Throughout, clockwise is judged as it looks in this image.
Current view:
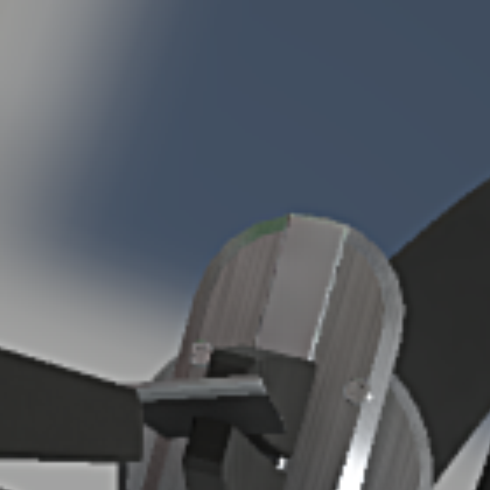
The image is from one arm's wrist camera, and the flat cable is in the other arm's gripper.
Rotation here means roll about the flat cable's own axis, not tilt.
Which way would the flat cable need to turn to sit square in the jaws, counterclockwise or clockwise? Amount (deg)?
17° clockwise
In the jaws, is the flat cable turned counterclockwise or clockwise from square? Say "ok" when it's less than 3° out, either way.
counterclockwise
